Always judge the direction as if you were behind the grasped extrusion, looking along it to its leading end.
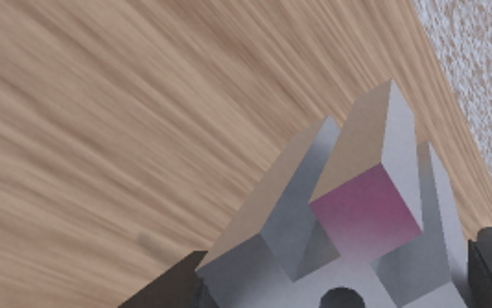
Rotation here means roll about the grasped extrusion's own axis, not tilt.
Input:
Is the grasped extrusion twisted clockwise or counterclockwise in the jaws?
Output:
Counterclockwise
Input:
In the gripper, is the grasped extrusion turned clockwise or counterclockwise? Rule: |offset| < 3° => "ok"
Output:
Counterclockwise
